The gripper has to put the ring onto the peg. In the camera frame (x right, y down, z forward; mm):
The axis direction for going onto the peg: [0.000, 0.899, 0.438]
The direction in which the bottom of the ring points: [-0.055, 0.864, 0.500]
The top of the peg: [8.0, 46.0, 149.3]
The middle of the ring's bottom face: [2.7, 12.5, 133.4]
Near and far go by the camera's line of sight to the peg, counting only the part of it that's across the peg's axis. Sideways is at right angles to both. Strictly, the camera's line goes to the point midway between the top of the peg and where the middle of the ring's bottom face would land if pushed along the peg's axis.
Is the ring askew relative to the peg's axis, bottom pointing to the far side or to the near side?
Far side
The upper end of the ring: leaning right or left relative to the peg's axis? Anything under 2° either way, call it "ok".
Right
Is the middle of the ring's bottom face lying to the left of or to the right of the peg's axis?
Left
